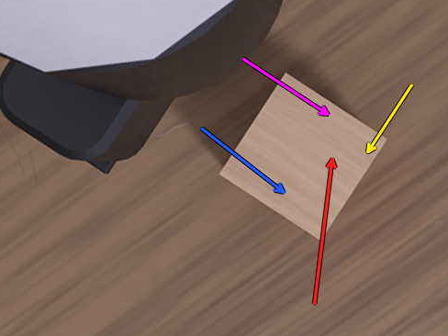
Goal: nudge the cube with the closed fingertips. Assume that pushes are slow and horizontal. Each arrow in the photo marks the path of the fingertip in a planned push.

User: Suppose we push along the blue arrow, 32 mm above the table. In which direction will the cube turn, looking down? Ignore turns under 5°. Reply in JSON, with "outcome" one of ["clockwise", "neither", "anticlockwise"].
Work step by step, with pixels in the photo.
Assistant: The push goes from [202, 128] to [283, 191].
In the photo, it goes mostly right.
The center of mass is at [302, 157].
The push's line passes below the center of mass.
Pushing right, below the center of mass, turns it counterclockwise.
Answer: {"outcome": "anticlockwise"}
